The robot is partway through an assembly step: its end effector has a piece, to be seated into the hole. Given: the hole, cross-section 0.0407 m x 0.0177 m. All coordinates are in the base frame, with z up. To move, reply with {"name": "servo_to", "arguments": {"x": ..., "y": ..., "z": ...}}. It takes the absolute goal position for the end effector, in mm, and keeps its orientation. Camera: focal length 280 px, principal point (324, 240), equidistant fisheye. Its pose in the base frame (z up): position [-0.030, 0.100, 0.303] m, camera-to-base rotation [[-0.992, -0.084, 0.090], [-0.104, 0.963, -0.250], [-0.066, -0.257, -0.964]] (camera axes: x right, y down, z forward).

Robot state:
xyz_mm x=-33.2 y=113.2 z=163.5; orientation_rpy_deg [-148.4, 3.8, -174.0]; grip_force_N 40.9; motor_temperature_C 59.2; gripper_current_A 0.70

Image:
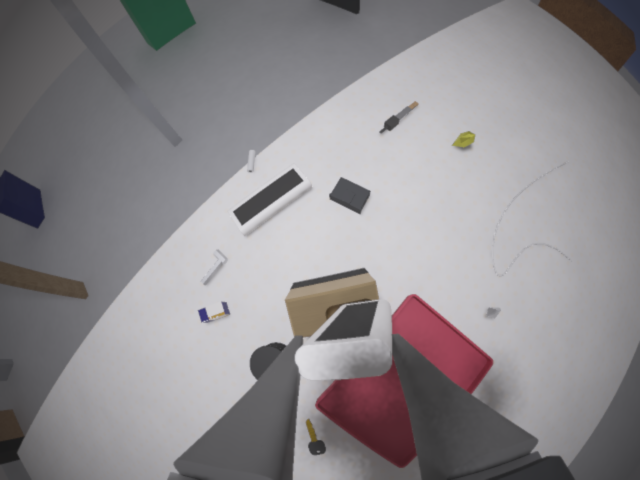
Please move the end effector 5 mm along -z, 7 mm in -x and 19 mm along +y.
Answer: {"name": "servo_to", "arguments": {"x": -40.2, "y": 132.2, "z": 158.5}}
